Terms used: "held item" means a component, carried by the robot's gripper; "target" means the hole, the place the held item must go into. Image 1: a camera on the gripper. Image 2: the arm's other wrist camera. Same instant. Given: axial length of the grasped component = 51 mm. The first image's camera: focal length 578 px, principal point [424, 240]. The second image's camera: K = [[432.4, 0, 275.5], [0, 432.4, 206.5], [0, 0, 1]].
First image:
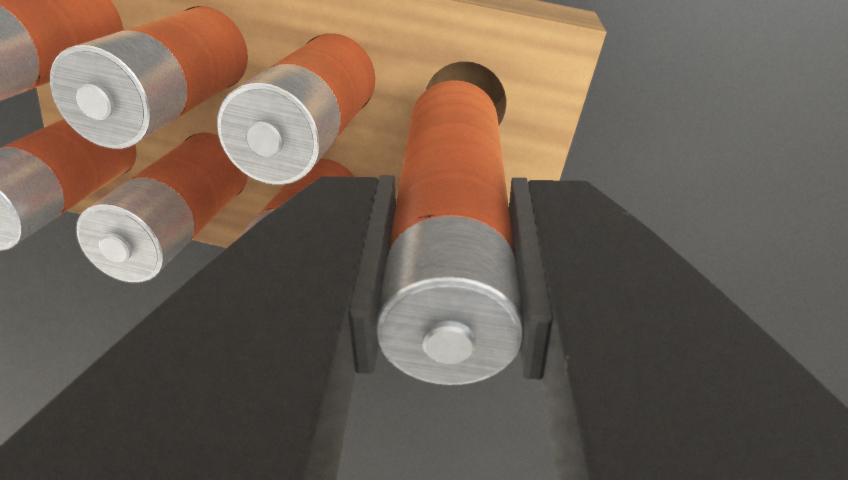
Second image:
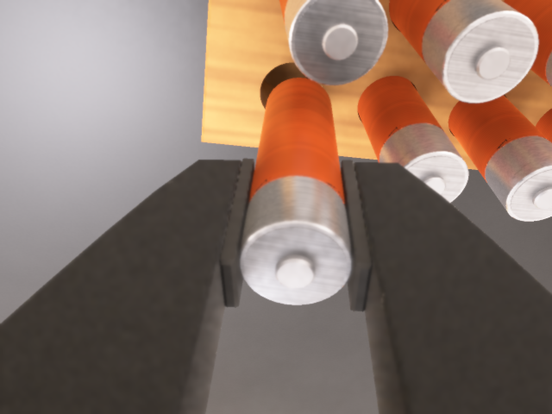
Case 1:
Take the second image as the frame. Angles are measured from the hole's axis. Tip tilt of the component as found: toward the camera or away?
As found, the tip is tilted 6° away from the camera.
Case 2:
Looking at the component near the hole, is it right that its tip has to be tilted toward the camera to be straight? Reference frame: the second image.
Yes
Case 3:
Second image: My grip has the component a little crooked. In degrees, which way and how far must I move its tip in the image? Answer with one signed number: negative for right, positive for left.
5°
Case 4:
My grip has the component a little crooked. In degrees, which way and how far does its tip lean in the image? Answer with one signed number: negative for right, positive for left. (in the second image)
-5°
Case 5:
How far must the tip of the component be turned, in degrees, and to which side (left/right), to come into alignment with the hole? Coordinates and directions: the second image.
5 degrees, left
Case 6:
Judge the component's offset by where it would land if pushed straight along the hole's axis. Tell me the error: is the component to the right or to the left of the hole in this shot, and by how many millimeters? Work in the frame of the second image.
To the right, 1.0 millimeters
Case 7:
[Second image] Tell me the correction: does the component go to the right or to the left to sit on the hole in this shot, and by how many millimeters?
To the left, 1.0 millimeters
